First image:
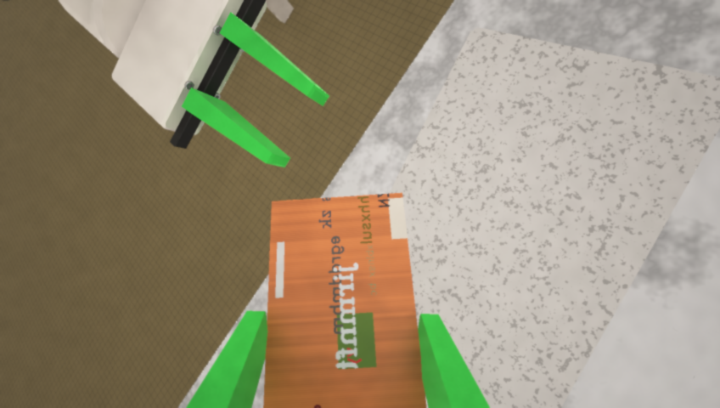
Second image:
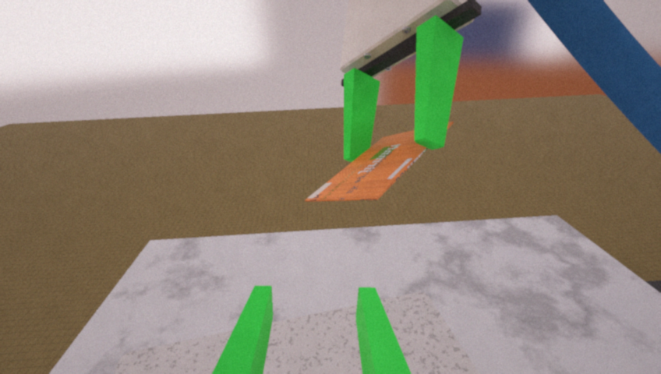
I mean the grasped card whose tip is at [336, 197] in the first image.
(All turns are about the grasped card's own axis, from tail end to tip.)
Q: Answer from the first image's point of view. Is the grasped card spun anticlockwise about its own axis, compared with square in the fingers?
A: yes
